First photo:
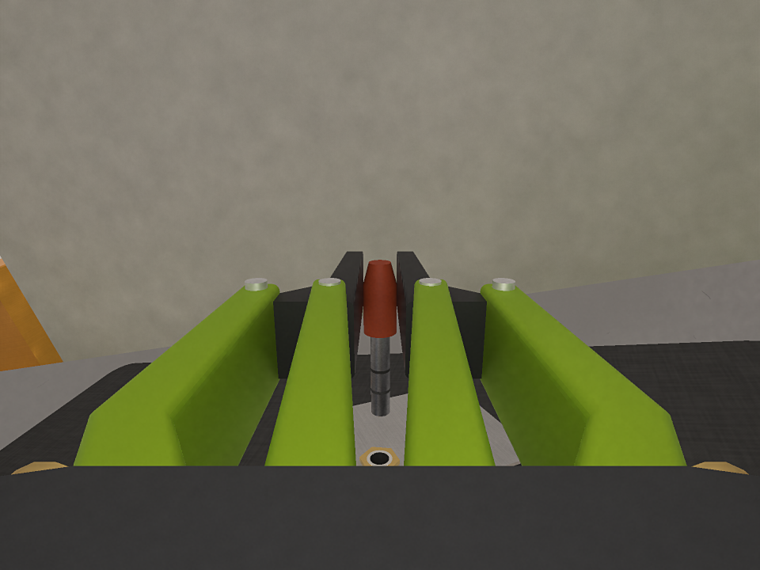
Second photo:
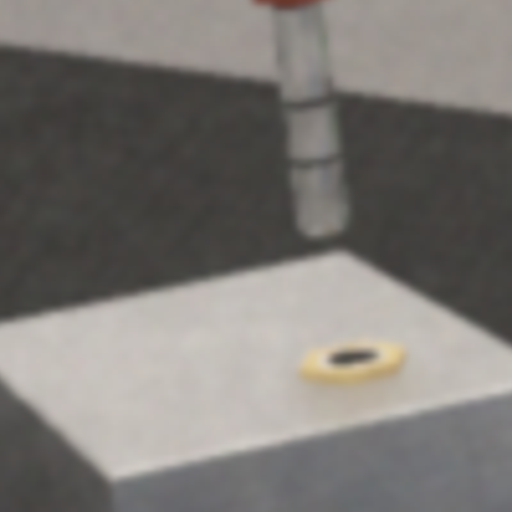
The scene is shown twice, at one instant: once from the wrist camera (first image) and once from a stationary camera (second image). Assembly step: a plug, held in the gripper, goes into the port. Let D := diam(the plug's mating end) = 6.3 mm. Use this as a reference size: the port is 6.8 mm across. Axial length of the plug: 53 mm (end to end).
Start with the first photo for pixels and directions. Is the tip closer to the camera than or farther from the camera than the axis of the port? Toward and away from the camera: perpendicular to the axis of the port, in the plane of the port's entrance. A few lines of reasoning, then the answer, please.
The first photo: tip at (380, 413), port at (379, 458)
The second photo: tip at (324, 230), port at (352, 357)
Let g be the gap along the axis, d the offset away from the first photo's camera, and s the offset to the right in the first photo
s ≈ 0.4 mm
In the first photo it looks 14.2 mm out along the axis: 0.8 g + 0.61 d = 14.2
In the second photo it looks -1.5 mm across the axis (right is positive): -1.0 d + 0.08 s = -1.5
Solving: g = 16.6 mm, d = 1.5 mm
Answer: Farther
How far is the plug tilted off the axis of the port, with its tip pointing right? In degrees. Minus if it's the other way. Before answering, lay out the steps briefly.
Tip at (380, 413)
50 mm back along its center line: (379, 271)
If it were straight, that would be at (380, 271)
The difference has a component of 0.6 px left
At about 3.22 px/mm, that's 0.6 / 3.22 = 0.2 mm
Its rear end leans asin(0.2 / 50) = 0° that way
Answer: 0
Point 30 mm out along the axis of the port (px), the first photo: (379, 380)
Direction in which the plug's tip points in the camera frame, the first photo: [0.01, 0.96, 0.27]
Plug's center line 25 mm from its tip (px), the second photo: (300, 36)
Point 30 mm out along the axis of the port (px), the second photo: (323, 127)
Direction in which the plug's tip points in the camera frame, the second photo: [0.15, 0.96, 0.24]
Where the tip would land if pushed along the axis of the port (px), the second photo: (340, 357)
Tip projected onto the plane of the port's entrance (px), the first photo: (380, 455)
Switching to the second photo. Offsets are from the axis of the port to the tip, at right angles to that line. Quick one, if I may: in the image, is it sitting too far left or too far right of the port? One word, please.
left
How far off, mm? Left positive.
1.5 mm
